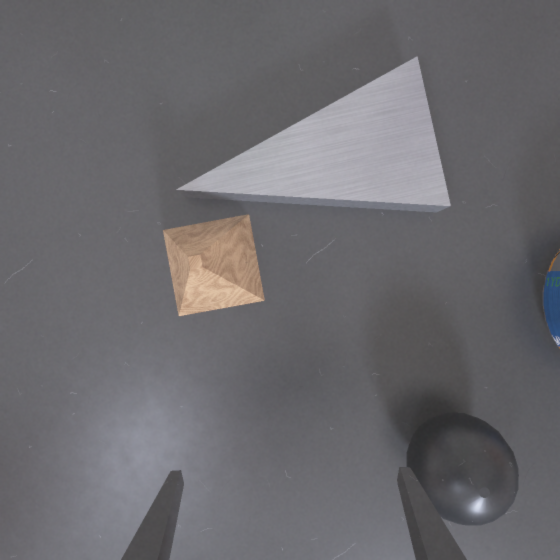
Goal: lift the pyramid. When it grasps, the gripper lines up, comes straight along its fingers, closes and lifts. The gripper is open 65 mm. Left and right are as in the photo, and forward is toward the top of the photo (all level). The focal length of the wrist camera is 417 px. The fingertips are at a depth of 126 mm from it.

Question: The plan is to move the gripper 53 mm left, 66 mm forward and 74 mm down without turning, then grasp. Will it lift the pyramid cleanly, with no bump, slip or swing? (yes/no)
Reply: yes

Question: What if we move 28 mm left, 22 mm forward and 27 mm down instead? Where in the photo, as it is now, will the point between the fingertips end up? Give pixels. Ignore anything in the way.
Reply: (213, 379)

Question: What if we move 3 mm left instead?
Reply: (280, 474)

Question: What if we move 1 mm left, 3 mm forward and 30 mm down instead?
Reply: (287, 428)
